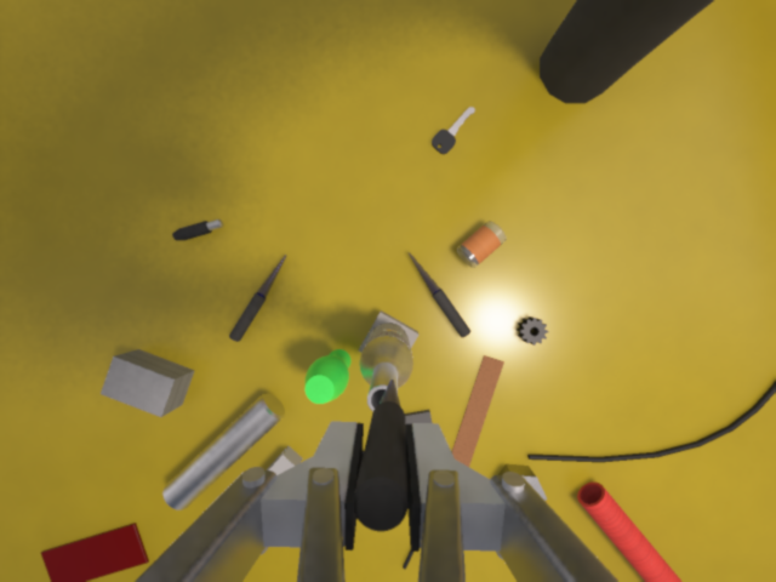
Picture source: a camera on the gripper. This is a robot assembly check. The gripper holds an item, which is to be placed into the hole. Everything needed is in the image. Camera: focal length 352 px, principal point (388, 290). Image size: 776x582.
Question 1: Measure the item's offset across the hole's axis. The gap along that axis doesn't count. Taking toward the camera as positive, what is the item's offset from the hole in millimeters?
9.6 mm
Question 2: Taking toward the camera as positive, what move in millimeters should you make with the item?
-9.6 mm
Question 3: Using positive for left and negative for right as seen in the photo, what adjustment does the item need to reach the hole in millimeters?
+4.0 mm
